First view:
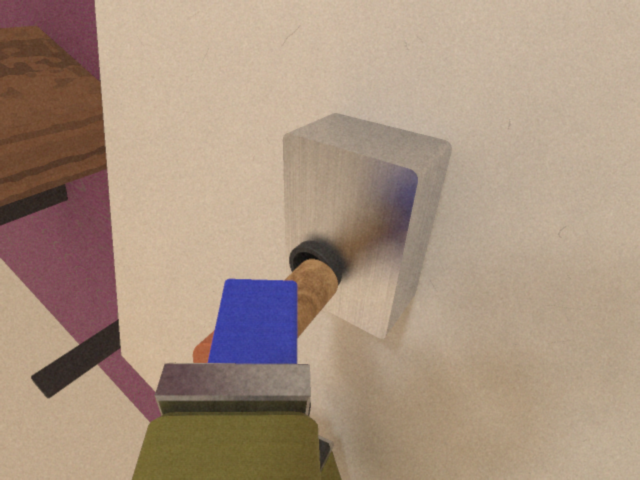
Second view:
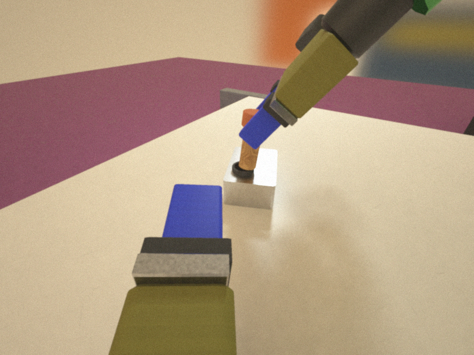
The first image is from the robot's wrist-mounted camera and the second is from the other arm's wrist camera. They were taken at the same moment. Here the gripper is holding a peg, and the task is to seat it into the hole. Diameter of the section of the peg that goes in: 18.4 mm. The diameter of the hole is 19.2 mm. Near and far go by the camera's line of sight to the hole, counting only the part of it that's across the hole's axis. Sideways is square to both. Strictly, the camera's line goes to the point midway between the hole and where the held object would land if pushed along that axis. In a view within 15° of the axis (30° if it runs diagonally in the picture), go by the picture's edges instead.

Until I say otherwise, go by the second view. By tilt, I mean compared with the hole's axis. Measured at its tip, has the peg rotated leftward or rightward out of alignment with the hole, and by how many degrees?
Leftward, 6.2°
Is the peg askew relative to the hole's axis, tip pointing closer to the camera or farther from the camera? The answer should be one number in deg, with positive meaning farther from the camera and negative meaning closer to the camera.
-4.1
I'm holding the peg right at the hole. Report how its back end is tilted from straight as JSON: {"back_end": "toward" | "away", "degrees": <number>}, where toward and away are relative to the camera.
{"back_end": "away", "degrees": 4.1}
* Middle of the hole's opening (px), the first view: (310, 271)
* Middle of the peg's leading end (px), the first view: (317, 279)
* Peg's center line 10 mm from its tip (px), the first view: (305, 292)
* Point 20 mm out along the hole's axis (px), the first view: (280, 299)
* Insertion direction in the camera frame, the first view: [0.57, -0.47, 0.68]
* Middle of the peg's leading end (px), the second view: (247, 165)
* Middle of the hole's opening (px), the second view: (243, 166)
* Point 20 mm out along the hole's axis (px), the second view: (243, 149)
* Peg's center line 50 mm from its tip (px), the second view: (255, 119)
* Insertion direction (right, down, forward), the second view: [-0.01, 0.83, 0.56]
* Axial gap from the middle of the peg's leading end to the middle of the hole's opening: 1.3 mm
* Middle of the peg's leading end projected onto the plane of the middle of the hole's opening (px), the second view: (247, 166)
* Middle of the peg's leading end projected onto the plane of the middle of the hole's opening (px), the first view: (319, 277)
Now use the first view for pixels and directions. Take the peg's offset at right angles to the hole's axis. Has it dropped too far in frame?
Yes
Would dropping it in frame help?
No
